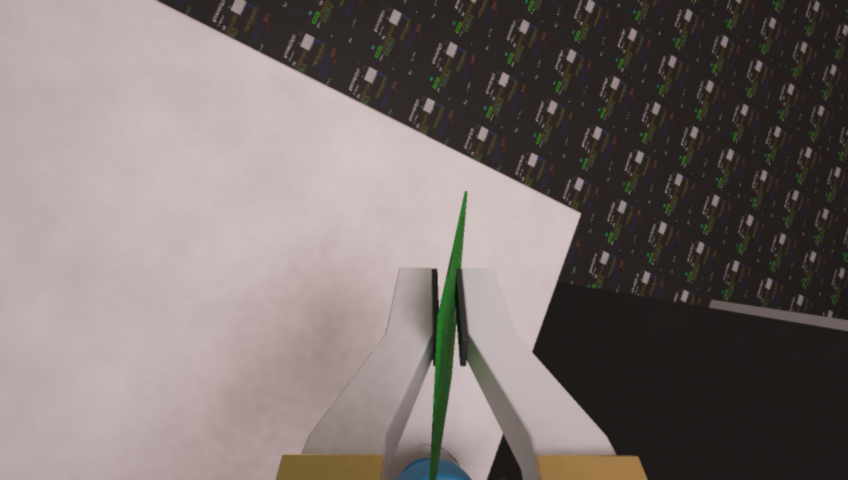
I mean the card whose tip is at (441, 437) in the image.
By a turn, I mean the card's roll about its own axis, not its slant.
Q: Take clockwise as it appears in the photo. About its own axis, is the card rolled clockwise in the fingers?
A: yes

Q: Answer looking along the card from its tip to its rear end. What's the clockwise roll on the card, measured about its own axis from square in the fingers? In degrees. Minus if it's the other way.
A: -10

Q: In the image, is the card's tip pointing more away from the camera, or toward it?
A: away

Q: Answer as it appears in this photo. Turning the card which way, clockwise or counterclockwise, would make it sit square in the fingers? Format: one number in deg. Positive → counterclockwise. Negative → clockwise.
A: 10

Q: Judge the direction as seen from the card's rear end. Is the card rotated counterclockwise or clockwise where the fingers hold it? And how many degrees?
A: 10° clockwise
